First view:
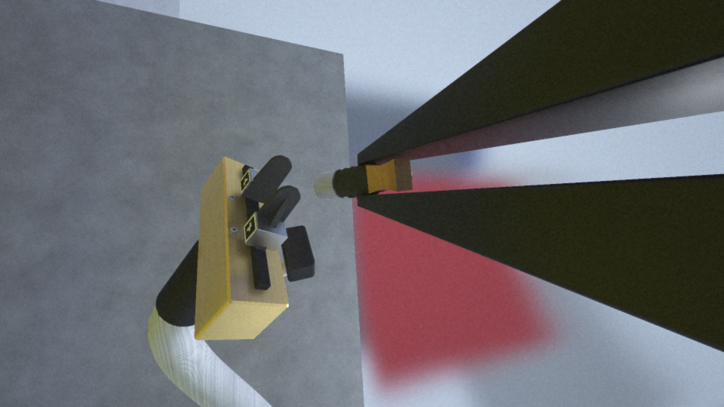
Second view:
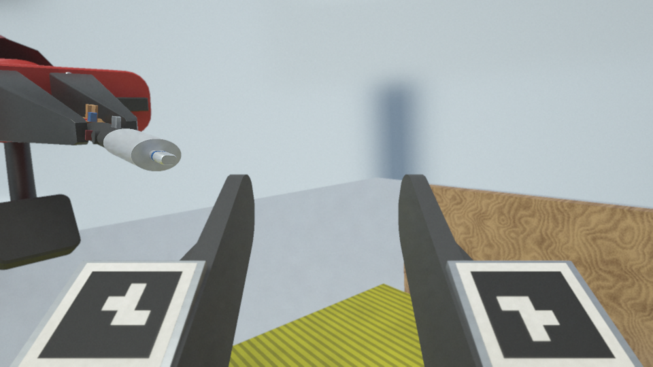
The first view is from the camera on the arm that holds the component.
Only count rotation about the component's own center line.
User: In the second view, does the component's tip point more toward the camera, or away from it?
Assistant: toward
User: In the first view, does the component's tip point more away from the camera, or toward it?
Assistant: away
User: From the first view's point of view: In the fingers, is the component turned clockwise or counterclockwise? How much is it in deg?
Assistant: counterclockwise, 7°
